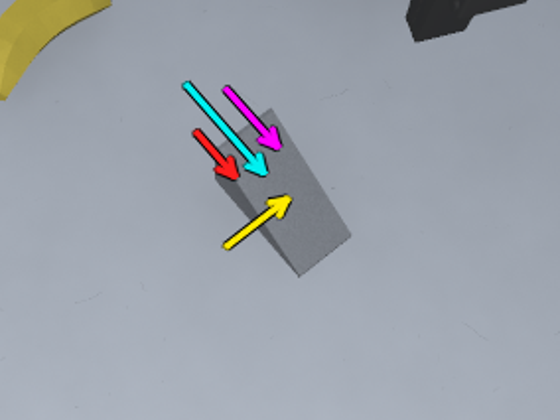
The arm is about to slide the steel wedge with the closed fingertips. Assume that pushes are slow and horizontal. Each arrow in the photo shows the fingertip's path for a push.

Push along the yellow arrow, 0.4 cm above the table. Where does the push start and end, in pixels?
From (226, 246) to (287, 199)

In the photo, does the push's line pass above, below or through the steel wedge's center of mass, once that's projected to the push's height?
Below it

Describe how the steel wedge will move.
It slides, and turns counterclockwise by about 35° (seen from above).
